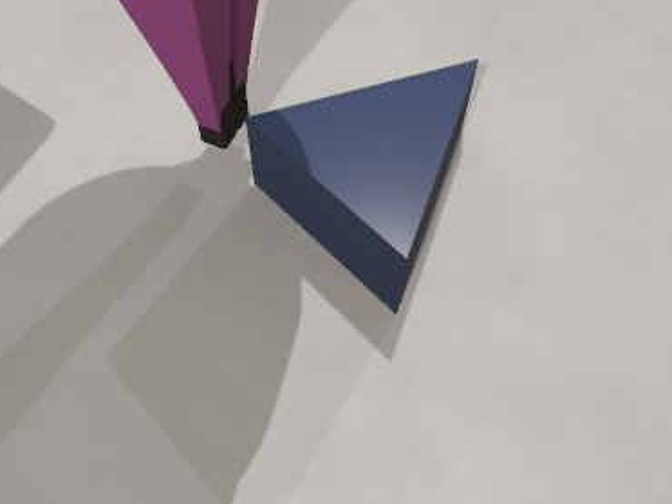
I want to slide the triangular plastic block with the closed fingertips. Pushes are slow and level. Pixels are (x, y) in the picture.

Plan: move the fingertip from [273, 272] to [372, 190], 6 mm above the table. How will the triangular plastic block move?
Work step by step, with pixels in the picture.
In the picture, it goes mostly right.
The center of mass is at [375, 172]. Projected to the push's height, it's at [373, 191].
The push's line passes through the center of mass.
Pushing right, through the center of mass, slides it with almost no turn.
Answer: It slides along with almost no turn.
